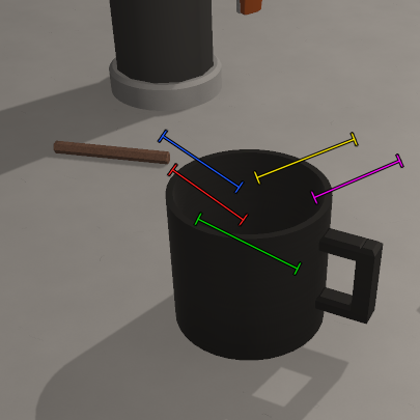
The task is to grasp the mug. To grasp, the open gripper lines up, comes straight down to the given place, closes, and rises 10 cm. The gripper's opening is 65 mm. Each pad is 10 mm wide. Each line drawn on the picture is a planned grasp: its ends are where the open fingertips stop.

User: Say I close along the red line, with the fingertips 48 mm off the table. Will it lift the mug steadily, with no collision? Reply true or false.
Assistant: true
